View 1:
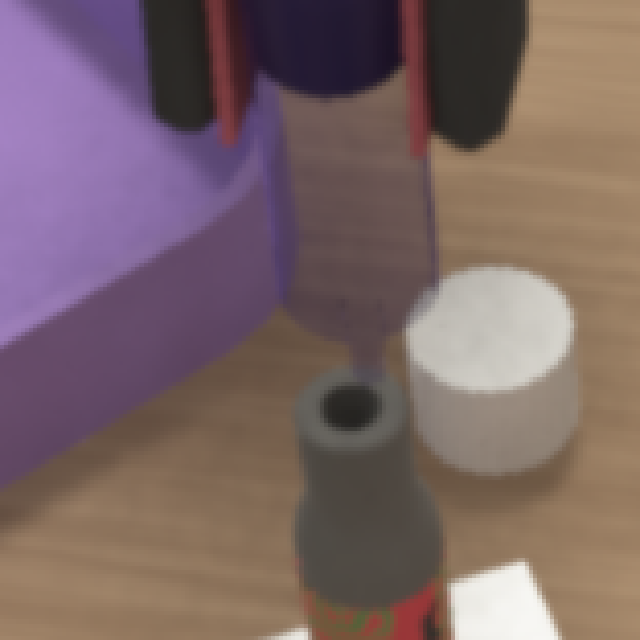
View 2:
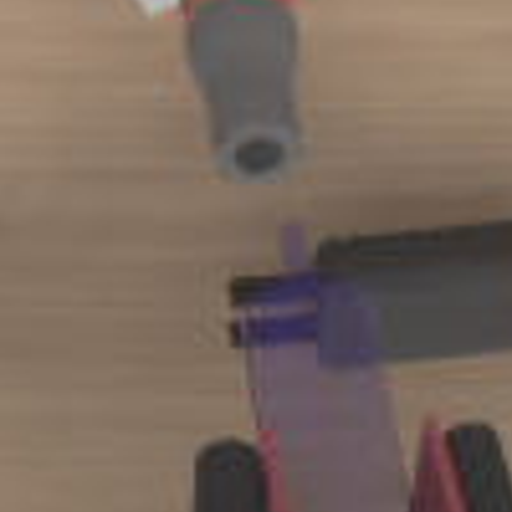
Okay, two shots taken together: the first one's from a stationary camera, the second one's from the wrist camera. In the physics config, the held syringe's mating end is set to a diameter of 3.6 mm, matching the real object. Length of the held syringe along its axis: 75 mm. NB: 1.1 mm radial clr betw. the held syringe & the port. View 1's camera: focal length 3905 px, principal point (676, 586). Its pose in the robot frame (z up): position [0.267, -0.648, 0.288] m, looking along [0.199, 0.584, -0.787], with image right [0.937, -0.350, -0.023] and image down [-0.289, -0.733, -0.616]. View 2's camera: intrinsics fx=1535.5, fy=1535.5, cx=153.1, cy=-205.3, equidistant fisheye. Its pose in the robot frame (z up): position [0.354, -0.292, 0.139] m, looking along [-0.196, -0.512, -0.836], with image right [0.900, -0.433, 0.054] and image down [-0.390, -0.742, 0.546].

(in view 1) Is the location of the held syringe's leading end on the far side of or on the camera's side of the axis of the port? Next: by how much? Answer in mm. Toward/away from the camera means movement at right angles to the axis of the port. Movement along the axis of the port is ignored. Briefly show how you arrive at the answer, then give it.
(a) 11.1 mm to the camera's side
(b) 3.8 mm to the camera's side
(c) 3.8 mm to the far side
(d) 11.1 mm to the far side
View 1: tip at (369, 372), port at (350, 407)
View 2: tip at (290, 229), port at (258, 156)
Let g be the gap along the axis, d the offset away from view 1's camera, and s the offset to the right in view 1
s ≈ 2.0 mm
In view 1 it looks 2.9 mm out along the axis: 0.66 g + 0.75 d = 2.9
In view 2 it looks 8.8 mm out along the axis: 0.73 g - 0.68 d - 0.07 s = 8.8
Solving: g = 8.7 mm, d = -3.8 mm
=> b
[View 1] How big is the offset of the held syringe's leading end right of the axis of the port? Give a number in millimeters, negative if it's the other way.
2.0
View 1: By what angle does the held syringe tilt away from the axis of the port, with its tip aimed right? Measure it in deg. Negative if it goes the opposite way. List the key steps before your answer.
Tip at (369, 372)
30 mm back along its center line: (343, 140)
If it were straight, that would be at (338, 134)
The difference has a component of 4.4 px right
At about 12.04 px/mm, that's 4.4 / 12.04 = 0.4 mm
Its rear end leans asin(0.4 / 30) = 1° that way, so its tip points left
=> -1
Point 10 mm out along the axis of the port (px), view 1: (341, 334)
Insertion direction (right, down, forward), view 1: [0.02, 0.62, 0.79]
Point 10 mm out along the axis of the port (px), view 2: (268, 221)
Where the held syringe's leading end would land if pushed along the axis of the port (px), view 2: (282, 173)
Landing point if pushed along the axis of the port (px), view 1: (377, 435)
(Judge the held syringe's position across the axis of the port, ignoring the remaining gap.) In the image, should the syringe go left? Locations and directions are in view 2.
Yes
